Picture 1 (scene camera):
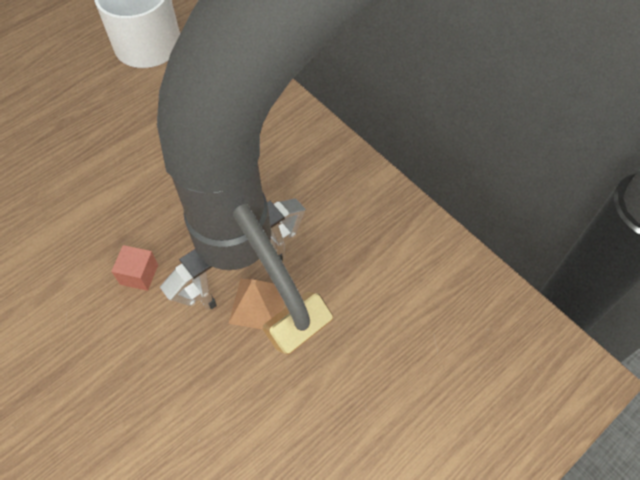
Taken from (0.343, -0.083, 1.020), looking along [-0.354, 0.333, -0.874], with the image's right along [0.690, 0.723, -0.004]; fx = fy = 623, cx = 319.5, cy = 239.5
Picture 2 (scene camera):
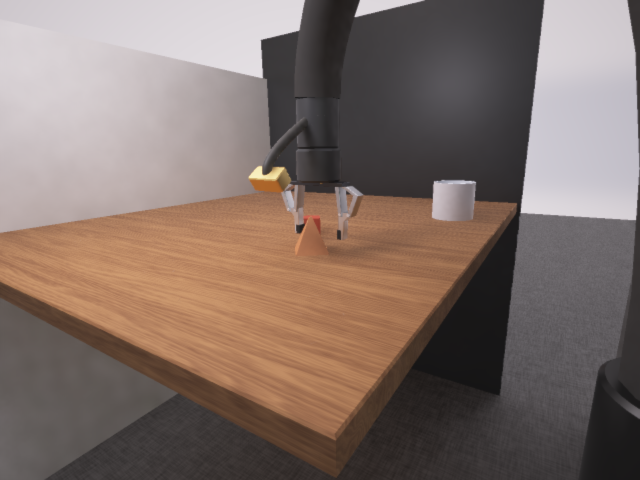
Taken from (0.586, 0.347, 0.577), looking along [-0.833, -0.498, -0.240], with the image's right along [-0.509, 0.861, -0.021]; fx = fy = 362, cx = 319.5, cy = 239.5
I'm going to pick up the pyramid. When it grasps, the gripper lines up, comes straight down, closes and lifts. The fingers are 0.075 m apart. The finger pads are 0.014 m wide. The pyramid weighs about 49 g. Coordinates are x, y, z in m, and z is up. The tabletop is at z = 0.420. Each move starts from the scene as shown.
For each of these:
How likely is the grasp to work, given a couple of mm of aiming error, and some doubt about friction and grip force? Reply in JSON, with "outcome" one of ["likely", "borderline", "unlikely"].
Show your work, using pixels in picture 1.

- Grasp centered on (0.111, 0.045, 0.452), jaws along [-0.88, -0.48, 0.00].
Open fingertips: (219, 283) and (289, 303)
Their height above the table: 0.032 m
Way in: clear.
The fingers overlap it by 0.024 m from their tips.
Width at the pads: 0.025 m
Once gripped, the pads press on it about 25° from head-on.
Weight: about 49 g
Center of mass: (257, 298), 0.002 m horizontally from the middle of where it's gripped
The pads can hold that.
Answer: {"outcome": "likely"}

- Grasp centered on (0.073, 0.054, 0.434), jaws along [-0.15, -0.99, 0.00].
Open fingertips: (207, 288) and (268, 251)
Their height above the table: 0.014 m
Way in: clear.
Between the pads: nothing. They close 0.005 m to the side of it.
Answer: {"outcome": "unlikely"}

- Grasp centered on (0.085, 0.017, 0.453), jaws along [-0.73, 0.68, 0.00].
Open fingertips: (218, 259) and (213, 328)
Their height above the table: 0.033 m
Way in: clear.
Between the pads: nothing. They close 0.019 m to the side of it.
Answer: {"outcome": "unlikely"}
